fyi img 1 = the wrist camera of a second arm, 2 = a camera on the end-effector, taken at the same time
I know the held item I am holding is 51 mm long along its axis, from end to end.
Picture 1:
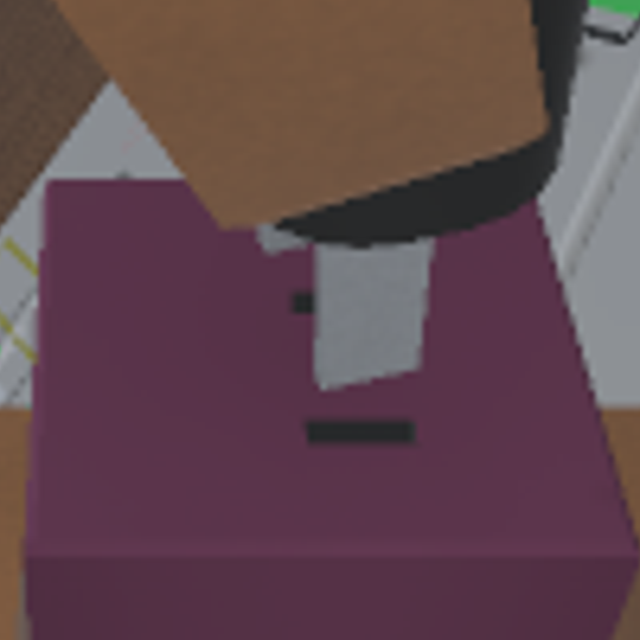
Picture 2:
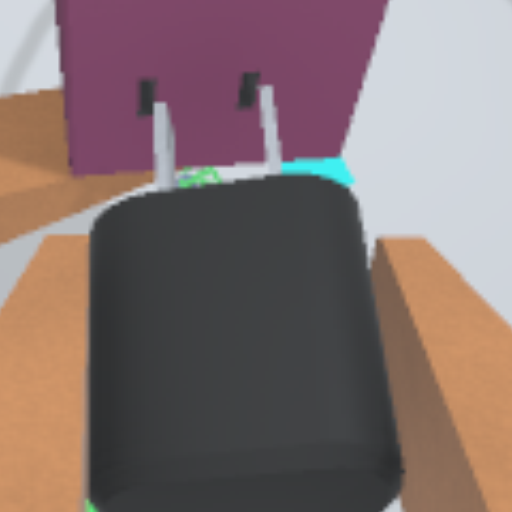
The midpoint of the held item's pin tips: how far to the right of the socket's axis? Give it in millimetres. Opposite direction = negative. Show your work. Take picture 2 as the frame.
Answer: Leading end at [215, 110], socket at [197, 94]
Gap along the axis ≈ 3.7 mm
Pushed straight in, it lands at [210, 86]
Its miss has a component of 14.3 px right
Scale that way ≈ 8.13 px/mm
Offset = 14.3 / 8.13 = 1.8 mm
Answer: 1.8

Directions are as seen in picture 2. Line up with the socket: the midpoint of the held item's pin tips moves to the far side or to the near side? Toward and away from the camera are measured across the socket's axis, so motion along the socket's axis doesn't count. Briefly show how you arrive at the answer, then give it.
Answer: Picture 2: leading end at [215, 110], socket at [197, 94]
Picture 1: leading end at [335, 305], socket at [350, 363]
Let g be the gap along the axis, d the offset away from picture 2's camera, and s the offset to the right in picture 2
s ≈ 1.8 mm
In picture 2 it looks 2.3 mm out along the axis: 0.77 g + 0.64 d - 0.01 s = 2.3
In picture 1 it looks -1.5 mm across the axis (right is positive): 0.92 d - 0.38 s = -1.5
Solving: g = 3.7 mm, d = -0.9 mm
Answer: Far side

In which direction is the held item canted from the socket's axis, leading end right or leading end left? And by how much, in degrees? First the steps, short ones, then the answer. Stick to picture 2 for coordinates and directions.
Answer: Leading end at [215, 110]
50 mm back along its center line: [244, 493]
If it were straight, that would be at [287, 506]
The difference has a component of 40.0 px left
At about 10.43 px/mm, that's 40.0 / 10.43 = 3.8 mm
Its back end leans asin(3.8 / 50) = 4° that way, so its leading end points right
Answer: Right, 4 degrees

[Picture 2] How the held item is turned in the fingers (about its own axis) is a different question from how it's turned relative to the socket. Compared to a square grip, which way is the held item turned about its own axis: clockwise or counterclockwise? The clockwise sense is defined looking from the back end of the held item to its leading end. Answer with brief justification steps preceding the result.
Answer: Across its leading end, its midline runs from [157, 119] to [273, 101]
Square in the fingers, that would run from [156, 110] to [273, 110]
So it's rolled about 12° counterclockwise
Answer: Counterclockwise

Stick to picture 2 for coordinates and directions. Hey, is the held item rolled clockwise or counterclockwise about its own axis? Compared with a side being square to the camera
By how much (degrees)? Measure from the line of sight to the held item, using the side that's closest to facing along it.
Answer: Counterclockwise, 5 degrees

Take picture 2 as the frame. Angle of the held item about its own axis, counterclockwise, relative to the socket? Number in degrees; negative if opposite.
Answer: 12

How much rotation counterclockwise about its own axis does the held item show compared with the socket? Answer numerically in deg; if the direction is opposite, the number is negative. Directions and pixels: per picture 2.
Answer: 12

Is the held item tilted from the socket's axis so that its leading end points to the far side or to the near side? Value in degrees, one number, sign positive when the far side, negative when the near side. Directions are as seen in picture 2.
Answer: 5
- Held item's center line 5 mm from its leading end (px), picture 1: [337, 248]
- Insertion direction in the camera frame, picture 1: [0.00, 0.67, 0.74]
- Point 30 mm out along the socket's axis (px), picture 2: [234, 303]
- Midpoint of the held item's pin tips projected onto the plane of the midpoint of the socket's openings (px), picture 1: [329, 348]
